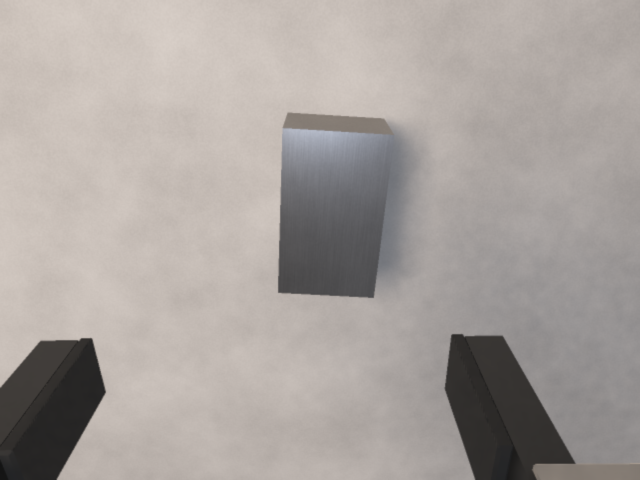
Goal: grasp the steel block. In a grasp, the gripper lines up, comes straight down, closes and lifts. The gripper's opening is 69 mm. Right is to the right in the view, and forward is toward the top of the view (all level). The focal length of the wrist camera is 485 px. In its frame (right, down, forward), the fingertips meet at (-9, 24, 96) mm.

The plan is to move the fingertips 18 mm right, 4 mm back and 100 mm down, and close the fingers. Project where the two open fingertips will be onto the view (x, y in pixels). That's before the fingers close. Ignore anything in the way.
(253, 205) and (430, 202)

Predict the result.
The fingers miss it, and close on air.
